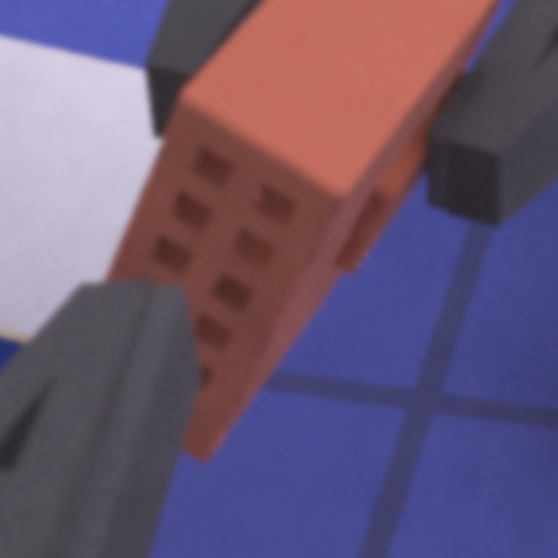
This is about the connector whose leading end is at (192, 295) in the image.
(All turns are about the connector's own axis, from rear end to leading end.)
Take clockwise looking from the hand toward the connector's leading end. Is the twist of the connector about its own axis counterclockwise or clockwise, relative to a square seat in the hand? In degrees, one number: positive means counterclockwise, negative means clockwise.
22

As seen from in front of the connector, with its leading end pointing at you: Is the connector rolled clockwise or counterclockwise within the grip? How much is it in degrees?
22° clockwise

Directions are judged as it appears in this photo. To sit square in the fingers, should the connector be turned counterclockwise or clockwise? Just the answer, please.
counterclockwise

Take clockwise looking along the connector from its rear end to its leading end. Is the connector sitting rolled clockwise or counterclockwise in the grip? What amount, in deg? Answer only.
22° counterclockwise
